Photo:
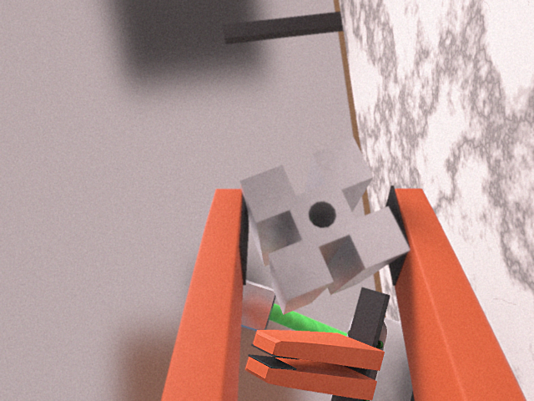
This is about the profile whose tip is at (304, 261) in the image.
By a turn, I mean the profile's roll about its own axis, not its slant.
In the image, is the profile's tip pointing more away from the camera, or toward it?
Away
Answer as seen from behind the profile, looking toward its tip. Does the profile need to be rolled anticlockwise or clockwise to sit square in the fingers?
Clockwise
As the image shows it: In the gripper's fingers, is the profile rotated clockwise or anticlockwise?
Anticlockwise
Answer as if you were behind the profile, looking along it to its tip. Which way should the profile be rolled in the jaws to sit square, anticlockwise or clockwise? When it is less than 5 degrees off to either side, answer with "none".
Clockwise
